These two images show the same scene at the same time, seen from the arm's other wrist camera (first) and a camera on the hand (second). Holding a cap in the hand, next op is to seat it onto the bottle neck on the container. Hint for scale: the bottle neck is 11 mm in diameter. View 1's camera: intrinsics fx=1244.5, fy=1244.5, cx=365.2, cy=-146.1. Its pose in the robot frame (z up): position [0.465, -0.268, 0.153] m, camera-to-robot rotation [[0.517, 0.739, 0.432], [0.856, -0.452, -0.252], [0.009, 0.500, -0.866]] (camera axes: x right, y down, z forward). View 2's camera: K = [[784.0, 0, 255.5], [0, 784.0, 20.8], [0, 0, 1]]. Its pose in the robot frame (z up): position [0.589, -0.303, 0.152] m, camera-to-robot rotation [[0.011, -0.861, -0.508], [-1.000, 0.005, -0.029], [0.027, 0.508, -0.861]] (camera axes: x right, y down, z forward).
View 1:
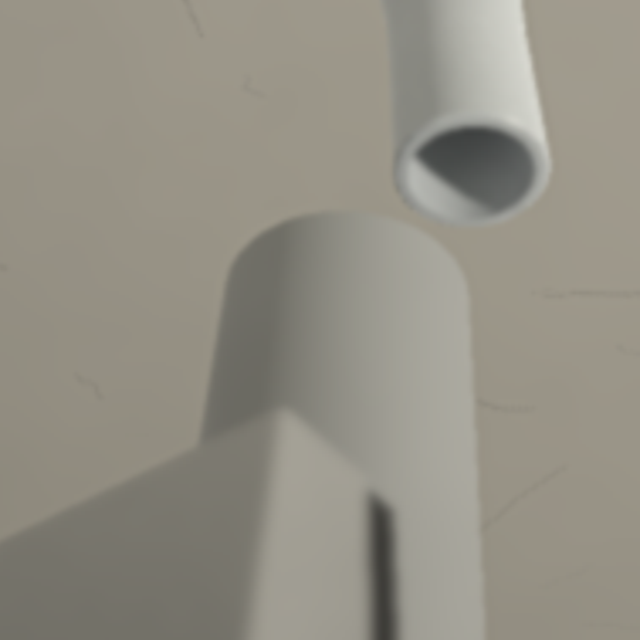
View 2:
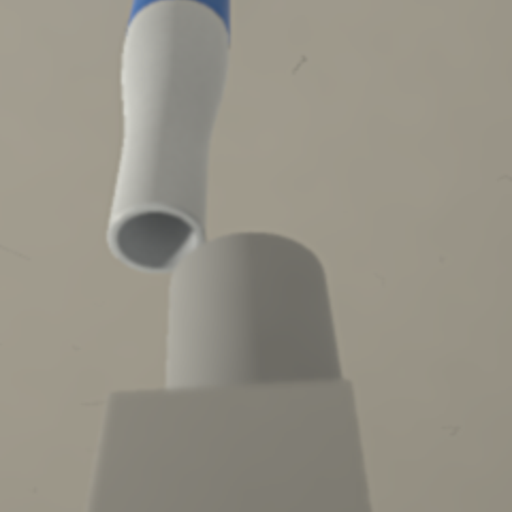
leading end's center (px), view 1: (346, 296)
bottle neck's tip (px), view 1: (471, 173)
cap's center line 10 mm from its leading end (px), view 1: (339, 427)
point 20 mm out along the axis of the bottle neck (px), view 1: (501, 430)
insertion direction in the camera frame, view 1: [-0.01, -0.50, 0.87]
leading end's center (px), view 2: (248, 284)
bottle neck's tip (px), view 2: (156, 240)
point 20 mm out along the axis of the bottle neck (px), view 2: (138, 406)
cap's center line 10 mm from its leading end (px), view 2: (253, 370)
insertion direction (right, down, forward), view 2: [-0.03, -0.51, 0.86]
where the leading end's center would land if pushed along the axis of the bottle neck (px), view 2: (247, 240)
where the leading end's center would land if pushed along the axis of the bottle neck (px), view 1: (347, 226)
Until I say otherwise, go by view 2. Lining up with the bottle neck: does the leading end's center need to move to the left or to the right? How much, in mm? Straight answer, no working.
left, 10.2 mm
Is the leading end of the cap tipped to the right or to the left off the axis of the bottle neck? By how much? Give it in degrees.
left, 2 deg
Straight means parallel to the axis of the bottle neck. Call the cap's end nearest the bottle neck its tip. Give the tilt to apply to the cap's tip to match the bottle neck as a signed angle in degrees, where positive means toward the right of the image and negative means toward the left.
+2°
